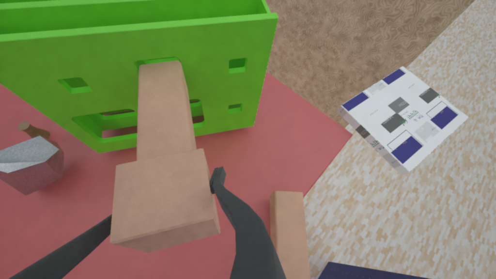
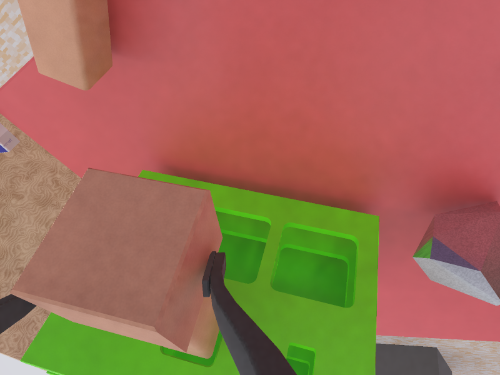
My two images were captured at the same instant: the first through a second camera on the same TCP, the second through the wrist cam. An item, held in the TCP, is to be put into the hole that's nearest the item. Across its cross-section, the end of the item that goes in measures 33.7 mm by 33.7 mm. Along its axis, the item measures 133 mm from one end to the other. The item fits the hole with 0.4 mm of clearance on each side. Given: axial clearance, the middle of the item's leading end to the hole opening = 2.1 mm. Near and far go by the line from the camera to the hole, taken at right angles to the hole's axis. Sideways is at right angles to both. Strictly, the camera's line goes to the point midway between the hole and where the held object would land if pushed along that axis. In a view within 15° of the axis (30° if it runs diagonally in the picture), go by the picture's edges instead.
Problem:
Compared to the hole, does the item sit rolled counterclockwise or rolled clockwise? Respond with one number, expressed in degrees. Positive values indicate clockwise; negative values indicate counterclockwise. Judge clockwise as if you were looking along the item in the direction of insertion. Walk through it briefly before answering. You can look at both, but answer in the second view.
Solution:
Across its tip, its midline runs from [185, 352] to [202, 299]
Matched to the hole, that would run from [184, 352] to [202, 299]
So it's rolled about 1° counterclockwise
=> -1
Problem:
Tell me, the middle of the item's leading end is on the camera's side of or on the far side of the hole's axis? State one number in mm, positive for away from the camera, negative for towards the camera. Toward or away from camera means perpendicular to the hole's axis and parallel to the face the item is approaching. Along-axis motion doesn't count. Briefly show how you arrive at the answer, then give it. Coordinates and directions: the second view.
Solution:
The second view: tip at [194, 324], hole at [195, 330]
The first view: tip at [165, 78], hole at [162, 75]
Let g be the gap along the axis, d the offset away from the second view's camera, and s the offset to the right in the second view
s ≈ 0.7 mm
In the second view it looks 3.6 mm out along the axis: 0.33 g + 0.94 d = 3.6
In the first view it looks 3.1 mm out along the axis: 0.71 g + 0.4 d + 0.58 s = 3.1
Solving: g = 2.0 mm, d = 3.1 mm
=> 3.1
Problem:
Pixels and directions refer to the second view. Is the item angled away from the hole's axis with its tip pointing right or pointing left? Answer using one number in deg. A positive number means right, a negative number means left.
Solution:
5
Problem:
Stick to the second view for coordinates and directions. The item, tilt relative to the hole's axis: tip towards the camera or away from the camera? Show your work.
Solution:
Tip at [194, 324]
50 mm back along its center line: [176, 304]
If it were straight, that would be at [180, 294]
The difference has a component of 7.2 px towards the camera
At about 1.76 px/mm, that's 7.2 / 1.76 = 4.1 mm
Its rear end leans asin(4.1 / 50) = 5° that way, so its tip points away from the camera
=> away
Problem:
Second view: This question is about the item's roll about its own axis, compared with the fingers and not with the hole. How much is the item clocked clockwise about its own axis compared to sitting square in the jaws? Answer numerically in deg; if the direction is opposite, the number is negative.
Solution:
16
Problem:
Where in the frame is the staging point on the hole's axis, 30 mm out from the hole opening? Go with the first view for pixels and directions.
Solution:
[164, 102]
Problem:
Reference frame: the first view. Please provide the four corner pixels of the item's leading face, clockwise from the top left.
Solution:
[137, 65], [180, 60], [188, 90], [151, 95]
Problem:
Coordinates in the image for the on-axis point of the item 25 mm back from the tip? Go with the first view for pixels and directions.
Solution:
[166, 99]
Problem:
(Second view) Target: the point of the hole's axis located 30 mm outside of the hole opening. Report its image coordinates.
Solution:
[188, 314]
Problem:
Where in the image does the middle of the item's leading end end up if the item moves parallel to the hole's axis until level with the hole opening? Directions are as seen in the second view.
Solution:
[194, 325]
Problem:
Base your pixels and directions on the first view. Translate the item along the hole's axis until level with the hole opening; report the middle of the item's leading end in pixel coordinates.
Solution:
[164, 77]
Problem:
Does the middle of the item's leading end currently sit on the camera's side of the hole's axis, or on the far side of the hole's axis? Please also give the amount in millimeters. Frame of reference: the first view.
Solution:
far side, 2.3 mm
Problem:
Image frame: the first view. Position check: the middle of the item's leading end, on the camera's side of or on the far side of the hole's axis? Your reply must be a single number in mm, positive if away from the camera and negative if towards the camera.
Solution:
2.3
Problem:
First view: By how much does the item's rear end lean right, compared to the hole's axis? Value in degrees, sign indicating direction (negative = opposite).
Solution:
-1
